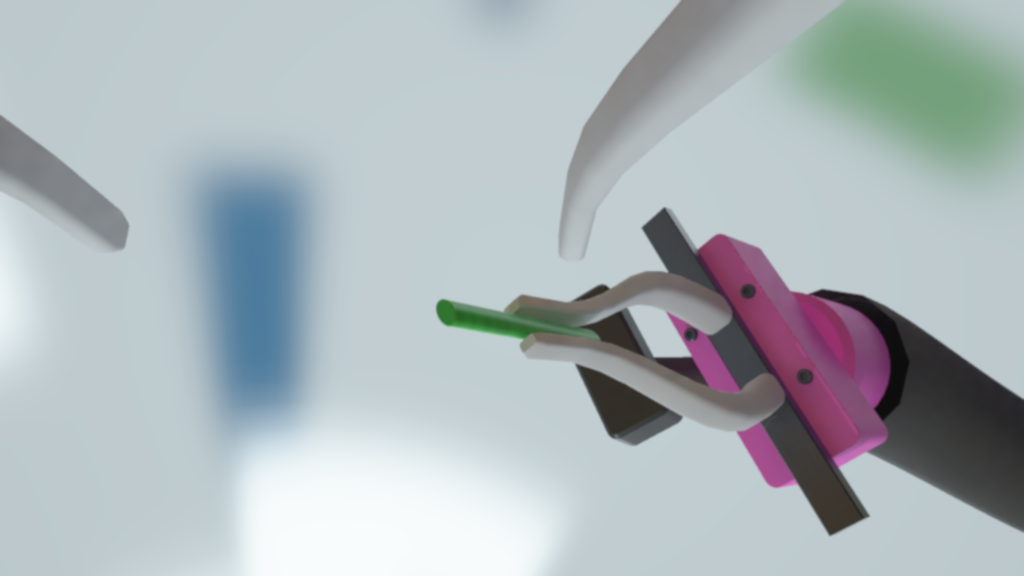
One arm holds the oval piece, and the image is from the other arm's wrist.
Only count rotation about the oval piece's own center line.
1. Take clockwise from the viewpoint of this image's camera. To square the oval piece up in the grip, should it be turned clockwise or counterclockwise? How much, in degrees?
16.8° clockwise
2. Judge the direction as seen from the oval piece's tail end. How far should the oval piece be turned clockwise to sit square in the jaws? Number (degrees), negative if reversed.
-16.8
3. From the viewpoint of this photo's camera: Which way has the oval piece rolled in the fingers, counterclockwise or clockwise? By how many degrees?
16.8° counterclockwise
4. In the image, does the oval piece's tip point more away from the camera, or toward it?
Toward
